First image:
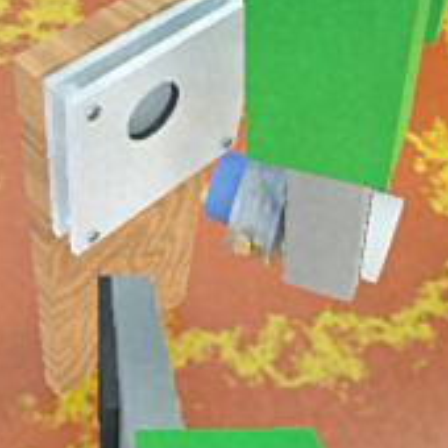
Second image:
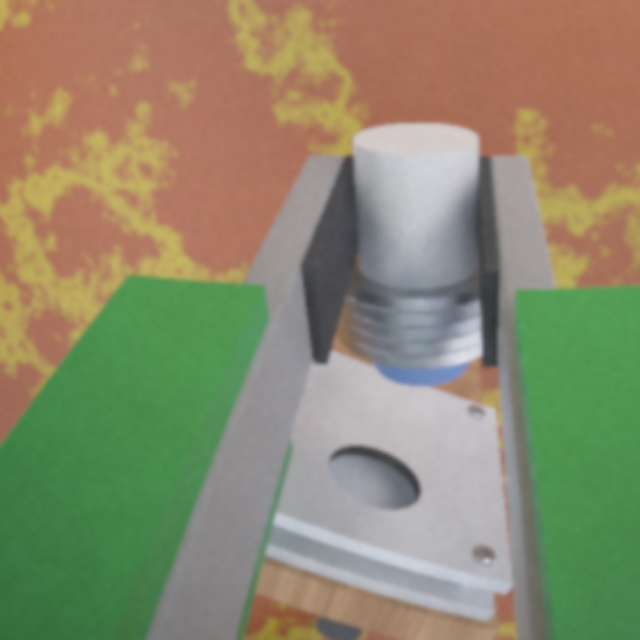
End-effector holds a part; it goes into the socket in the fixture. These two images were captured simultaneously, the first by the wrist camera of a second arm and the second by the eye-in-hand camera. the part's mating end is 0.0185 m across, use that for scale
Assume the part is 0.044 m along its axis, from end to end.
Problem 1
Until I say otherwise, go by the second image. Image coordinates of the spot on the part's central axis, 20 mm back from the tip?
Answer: (418, 267)

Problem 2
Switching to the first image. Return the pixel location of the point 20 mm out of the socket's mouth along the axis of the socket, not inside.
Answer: (207, 155)

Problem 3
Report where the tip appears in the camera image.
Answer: (216, 183)

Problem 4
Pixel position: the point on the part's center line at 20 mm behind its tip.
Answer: (291, 208)

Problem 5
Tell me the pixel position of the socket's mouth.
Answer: (153, 111)

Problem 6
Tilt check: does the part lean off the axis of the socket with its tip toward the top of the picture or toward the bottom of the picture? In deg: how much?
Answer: 21° down

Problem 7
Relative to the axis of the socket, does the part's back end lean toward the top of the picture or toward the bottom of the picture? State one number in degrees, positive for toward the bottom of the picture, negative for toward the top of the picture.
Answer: -21

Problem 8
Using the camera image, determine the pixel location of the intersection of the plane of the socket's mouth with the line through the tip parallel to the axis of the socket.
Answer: (152, 131)

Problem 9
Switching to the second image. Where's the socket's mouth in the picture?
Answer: (375, 476)

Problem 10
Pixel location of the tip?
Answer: (421, 361)

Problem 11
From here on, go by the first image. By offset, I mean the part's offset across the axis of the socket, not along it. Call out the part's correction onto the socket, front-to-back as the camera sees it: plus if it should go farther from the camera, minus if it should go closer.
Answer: -6.5 mm

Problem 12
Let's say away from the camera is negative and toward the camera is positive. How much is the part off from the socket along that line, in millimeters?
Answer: -6.5 mm

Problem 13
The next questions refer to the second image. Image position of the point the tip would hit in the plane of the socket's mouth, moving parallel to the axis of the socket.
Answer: (377, 453)

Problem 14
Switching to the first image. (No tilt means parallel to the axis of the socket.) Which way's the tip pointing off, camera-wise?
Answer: Toward the camera.

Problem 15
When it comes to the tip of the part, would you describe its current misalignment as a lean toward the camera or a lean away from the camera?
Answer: Toward
